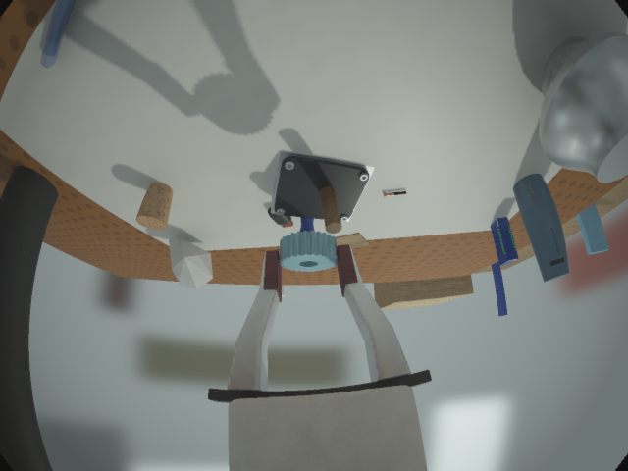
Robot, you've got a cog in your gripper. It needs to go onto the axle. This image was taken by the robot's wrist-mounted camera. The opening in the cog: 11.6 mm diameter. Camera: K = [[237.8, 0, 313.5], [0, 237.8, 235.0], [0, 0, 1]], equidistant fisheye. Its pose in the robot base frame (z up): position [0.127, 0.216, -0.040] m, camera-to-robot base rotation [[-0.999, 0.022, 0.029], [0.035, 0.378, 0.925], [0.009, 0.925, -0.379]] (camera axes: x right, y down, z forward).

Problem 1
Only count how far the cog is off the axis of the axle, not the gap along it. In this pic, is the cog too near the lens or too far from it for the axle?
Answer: Too near
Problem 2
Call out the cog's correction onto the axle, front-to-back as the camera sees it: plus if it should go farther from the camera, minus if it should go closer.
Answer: +4.0 mm
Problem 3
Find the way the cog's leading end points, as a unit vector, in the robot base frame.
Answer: [0.02, 0.03, -1.00]
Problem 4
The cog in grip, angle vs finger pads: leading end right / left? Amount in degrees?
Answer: Right, 3°
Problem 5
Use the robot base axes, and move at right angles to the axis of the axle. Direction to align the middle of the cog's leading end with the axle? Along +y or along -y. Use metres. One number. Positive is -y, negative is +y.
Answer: -0.0031
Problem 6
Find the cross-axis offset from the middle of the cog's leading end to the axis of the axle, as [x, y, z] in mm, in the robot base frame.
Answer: [-17.8, 3.1, -0.6]
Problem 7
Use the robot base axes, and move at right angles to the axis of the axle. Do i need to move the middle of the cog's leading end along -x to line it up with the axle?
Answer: Yes
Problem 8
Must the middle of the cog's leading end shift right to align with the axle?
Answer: Yes
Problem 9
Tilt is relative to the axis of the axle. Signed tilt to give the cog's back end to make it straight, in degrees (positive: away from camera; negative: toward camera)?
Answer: -14°
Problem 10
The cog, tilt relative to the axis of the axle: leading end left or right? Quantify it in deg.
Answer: Right, 4°
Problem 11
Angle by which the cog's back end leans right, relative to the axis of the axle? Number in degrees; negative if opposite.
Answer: -4
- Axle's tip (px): (333, 228)
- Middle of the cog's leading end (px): (308, 242)
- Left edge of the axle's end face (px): (325, 229)
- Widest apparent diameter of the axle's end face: 17 px
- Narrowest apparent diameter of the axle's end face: 11 px
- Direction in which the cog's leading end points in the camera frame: [-0.03, -0.91, 0.41]
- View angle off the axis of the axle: 50°
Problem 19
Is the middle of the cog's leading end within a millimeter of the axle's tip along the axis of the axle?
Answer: No
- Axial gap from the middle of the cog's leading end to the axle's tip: 0.0121 m
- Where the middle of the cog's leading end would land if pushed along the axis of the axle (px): (306, 227)
